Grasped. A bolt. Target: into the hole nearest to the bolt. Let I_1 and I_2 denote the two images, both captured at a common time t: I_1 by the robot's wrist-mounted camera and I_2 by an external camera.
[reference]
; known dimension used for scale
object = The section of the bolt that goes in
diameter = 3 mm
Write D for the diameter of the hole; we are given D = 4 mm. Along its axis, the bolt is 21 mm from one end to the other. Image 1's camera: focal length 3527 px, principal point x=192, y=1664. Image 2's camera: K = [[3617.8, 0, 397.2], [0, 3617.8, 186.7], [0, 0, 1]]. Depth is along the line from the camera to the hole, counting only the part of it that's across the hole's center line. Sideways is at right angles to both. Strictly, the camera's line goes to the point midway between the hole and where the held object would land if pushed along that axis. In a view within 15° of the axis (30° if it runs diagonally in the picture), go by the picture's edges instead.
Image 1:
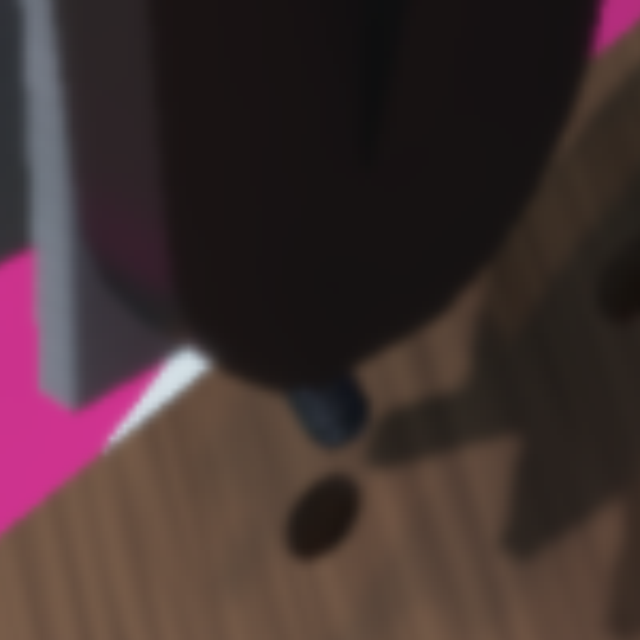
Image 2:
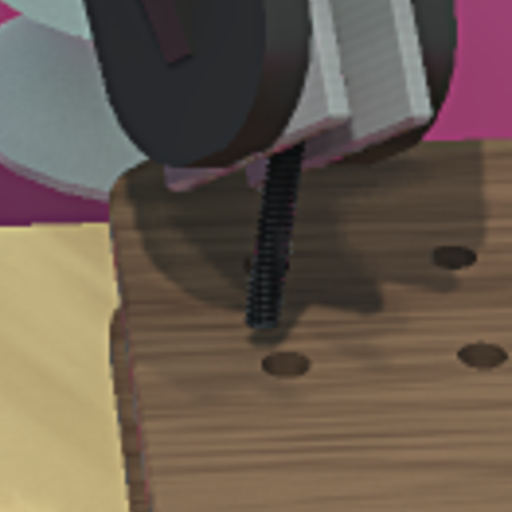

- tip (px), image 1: x=338, y=419
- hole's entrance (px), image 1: x=323, y=516
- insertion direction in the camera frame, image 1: [0.63, 0.26, 0.73]
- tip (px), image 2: x=260, y=325
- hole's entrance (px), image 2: x=286, y=364
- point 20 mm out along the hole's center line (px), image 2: x=291, y=143
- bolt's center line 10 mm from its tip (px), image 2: x=278, y=204
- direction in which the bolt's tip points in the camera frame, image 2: [-0.15, 0.97, 0.19]
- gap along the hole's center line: 2 mm
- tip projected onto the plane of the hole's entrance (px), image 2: x=260, y=347
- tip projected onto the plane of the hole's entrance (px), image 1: x=368, y=444
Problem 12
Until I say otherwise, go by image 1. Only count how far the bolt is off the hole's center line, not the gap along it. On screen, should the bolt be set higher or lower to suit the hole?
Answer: lower
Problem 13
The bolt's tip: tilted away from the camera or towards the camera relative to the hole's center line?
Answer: away
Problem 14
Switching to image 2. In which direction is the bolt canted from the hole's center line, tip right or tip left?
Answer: left
